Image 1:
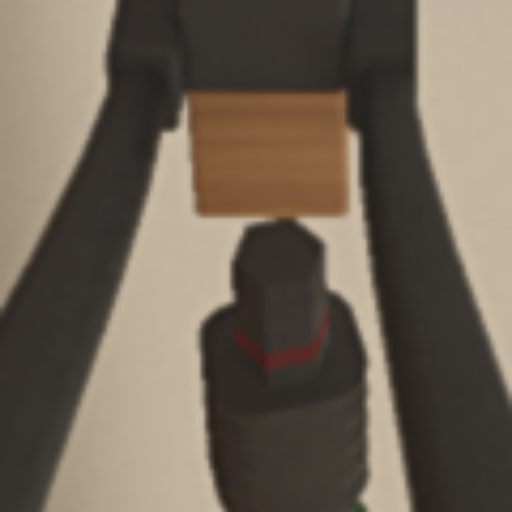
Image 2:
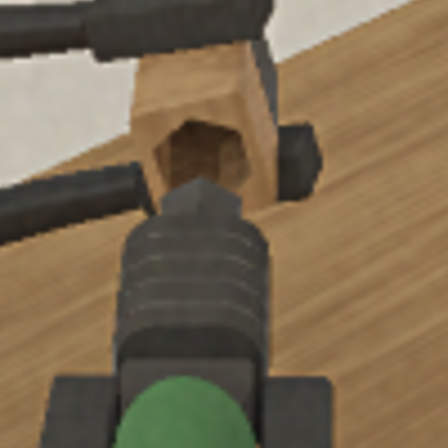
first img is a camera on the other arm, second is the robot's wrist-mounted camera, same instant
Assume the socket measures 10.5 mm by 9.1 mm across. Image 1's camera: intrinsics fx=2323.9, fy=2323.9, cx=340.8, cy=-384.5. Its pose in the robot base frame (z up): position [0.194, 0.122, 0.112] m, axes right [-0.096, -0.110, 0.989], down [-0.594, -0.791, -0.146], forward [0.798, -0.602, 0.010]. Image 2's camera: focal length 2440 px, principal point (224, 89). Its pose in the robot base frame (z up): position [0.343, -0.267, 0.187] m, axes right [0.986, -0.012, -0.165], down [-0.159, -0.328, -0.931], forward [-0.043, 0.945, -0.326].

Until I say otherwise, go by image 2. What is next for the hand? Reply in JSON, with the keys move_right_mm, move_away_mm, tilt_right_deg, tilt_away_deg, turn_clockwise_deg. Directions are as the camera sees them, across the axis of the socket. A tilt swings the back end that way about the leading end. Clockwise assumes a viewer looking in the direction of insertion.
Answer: {"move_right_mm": -0.2, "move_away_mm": 0.0, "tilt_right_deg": 0, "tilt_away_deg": 0, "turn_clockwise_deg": -15}
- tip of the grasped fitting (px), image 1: (278, 250)
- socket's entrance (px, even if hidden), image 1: (274, 164)
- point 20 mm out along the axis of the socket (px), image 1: (281, 315)
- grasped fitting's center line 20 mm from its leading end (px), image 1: (284, 391)
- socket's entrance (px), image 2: (202, 162)
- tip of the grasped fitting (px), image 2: (200, 215)
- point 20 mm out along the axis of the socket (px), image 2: (195, 260)
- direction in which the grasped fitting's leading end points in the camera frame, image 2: [0.02, -0.43, 0.90]
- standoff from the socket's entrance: 11 mm
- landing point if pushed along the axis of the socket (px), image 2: (204, 162)
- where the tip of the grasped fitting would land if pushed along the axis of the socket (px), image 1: (274, 163)
